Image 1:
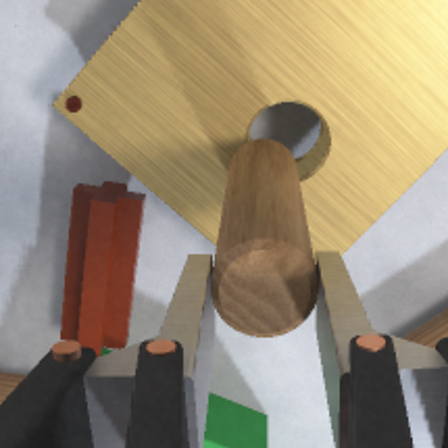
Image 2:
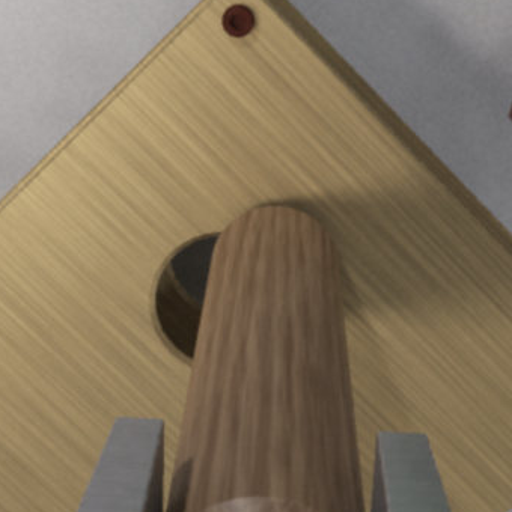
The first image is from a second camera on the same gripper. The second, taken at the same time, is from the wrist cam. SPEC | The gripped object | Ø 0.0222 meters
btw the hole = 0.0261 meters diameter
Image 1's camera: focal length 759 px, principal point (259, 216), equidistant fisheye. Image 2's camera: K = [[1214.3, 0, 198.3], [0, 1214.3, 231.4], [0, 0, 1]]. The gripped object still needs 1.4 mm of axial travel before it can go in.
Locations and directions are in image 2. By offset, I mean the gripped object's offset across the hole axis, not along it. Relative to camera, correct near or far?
Far
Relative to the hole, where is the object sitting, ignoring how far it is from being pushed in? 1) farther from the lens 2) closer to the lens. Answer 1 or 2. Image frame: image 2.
2
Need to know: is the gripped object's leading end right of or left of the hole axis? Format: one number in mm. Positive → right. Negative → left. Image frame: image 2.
7.8
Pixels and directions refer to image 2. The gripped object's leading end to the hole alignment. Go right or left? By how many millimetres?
Left, 7.8 mm
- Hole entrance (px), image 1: (287, 142)
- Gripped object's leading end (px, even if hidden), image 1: (263, 170)
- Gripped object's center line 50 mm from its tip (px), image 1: (263, 217)
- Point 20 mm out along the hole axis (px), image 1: (290, 156)
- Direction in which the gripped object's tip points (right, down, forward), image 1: [0.00, -0.31, 0.95]
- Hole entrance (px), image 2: (226, 305)
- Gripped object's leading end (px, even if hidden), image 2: (274, 262)
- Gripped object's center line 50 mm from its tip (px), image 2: (270, 386)
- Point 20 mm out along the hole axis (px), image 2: (219, 350)
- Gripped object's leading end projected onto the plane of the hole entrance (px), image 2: (274, 260)
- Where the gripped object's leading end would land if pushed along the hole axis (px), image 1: (263, 169)
